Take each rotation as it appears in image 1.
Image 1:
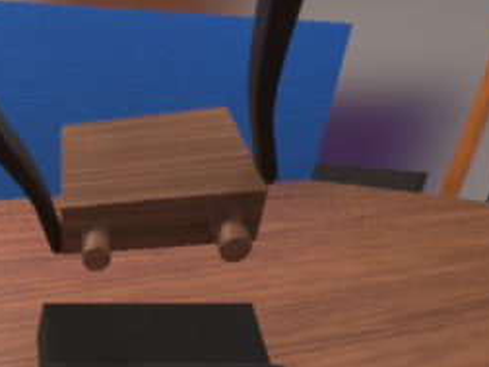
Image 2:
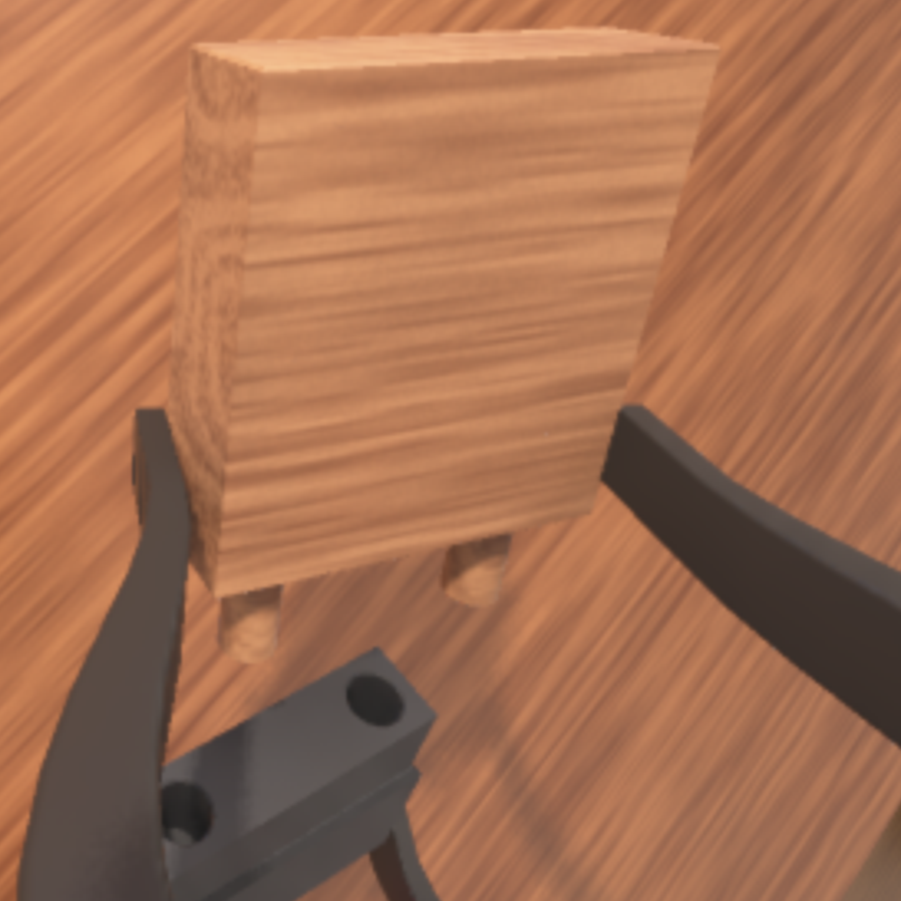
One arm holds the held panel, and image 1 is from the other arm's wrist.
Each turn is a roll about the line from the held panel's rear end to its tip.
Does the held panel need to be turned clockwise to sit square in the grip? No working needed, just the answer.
No
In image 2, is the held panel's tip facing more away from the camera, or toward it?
Away
